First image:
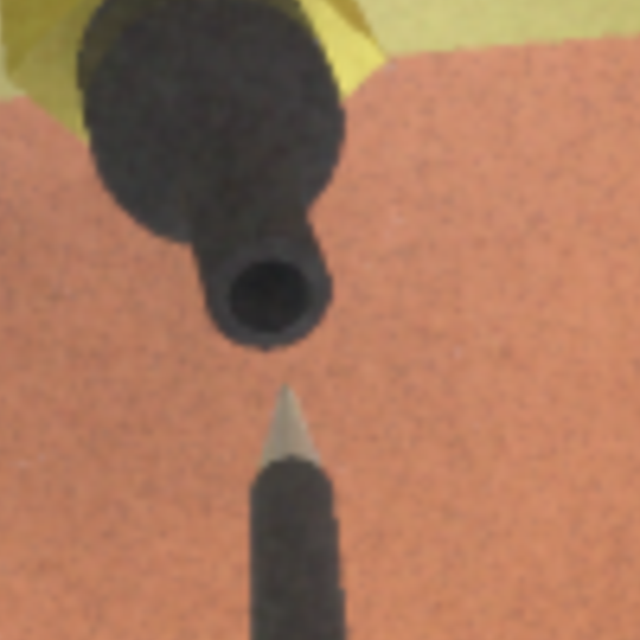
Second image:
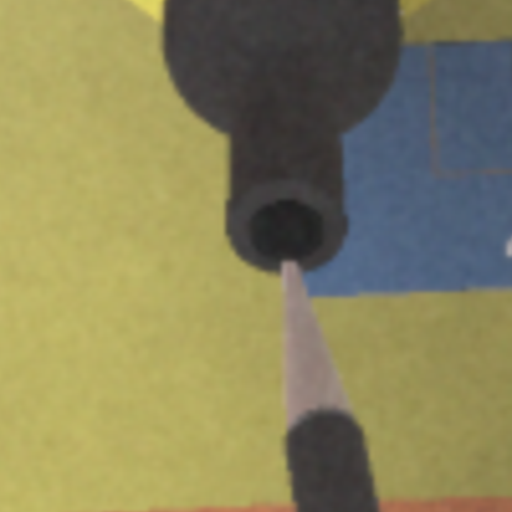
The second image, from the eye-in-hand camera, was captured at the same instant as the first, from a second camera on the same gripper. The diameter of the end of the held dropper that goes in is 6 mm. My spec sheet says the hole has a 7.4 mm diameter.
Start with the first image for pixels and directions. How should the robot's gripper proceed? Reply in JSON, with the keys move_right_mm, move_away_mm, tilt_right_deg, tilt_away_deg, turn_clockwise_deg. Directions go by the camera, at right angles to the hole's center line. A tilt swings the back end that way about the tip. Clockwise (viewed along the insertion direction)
{"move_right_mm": 1.0, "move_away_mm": -3.5, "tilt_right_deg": 5, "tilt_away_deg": 10, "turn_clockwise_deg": 0}
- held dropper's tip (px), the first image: (285, 391)
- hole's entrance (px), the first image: (269, 296)
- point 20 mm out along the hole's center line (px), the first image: (305, 415)
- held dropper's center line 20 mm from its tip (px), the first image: (291, 494)
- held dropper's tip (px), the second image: (288, 264)
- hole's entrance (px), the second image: (286, 231)
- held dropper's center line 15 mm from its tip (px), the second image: (314, 390)
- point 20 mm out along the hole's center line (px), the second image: (289, 367)
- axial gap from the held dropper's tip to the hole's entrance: 10.1 mm
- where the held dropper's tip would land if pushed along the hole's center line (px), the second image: (287, 199)
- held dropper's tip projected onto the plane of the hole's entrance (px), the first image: (268, 332)
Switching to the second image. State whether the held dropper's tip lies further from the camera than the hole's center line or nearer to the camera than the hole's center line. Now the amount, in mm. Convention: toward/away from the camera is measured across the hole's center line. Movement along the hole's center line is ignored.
3.7 mm nearer
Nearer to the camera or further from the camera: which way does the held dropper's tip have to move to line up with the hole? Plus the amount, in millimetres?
3.7 mm further
